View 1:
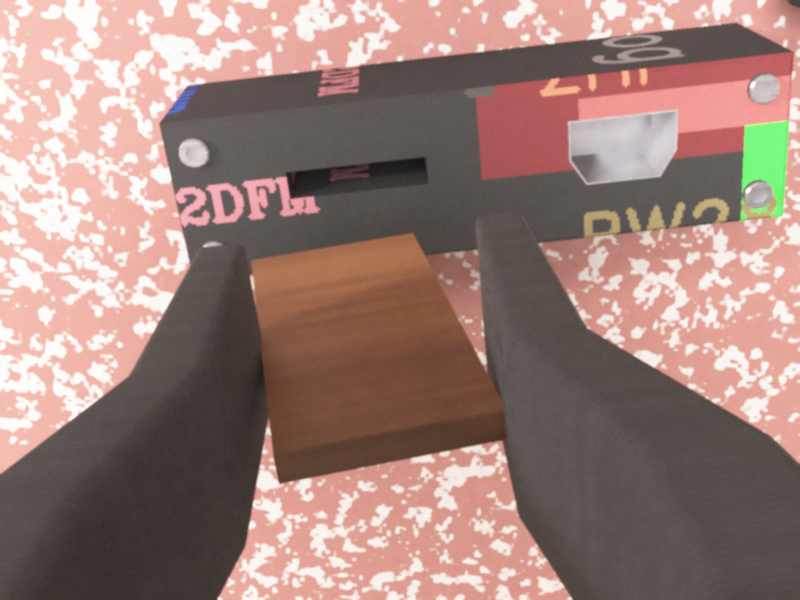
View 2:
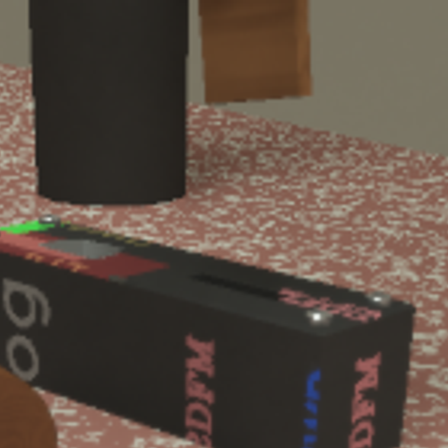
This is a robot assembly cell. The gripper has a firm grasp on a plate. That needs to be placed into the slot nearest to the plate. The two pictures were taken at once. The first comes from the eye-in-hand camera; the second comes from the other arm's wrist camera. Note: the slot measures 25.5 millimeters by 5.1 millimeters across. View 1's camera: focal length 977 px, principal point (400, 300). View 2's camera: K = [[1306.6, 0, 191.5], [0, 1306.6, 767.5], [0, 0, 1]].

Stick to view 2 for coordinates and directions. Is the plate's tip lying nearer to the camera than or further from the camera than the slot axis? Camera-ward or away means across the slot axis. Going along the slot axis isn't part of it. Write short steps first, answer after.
View 2: leading end at (257, 100), slot at (238, 286)
View 1: leading end at (334, 257), slot at (357, 178)
Let g be the gap along the axis, d the offset away from view 2's camera, and s the offset to the right in view 2
s ≈ 2.4 mm
In view 2 it looks 34.1 mm out along the axis: 0.97 g + 0.24 d = 34.1
In view 1 it looks -2.9 mm across the axis (right is positive): 0.77 d - 0.64 s = -2.9
Solving: g = 35.6 mm, d = -1.8 mm
=> Nearer

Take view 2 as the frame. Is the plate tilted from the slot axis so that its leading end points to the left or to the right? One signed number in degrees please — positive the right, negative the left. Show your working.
Leading end at (257, 100)
10 mm back along its center line: (254, 41)
If it were straight, that would be at (259, 41)
The difference has a component of 5.6 px to the left
At about 5.25 px/mm, that's 5.6 / 5.25 = 1.1 mm
Its tail end leans asin(1.1 / 10) = 6° that way, so its leading end points to the right
=> 6

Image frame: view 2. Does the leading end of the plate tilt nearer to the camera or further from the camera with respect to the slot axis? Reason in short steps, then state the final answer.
If it were straight, the plate would be seen about 83° from end-on
It's seen about 89° from end-on
Its tail end leans 89 - 83 = 6° further from the camera, so its leading end points nearer to the camera
=> Nearer
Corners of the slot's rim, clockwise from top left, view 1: (285, 172), (426, 156), (428, 183), (289, 199)
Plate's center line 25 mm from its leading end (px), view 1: (358, 333)
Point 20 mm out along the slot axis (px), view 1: (355, 217)
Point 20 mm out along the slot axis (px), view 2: (242, 184)
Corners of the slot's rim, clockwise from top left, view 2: (186, 277), (202, 273), (293, 296), (276, 300)
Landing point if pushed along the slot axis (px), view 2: (250, 289)
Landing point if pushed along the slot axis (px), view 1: (341, 181)
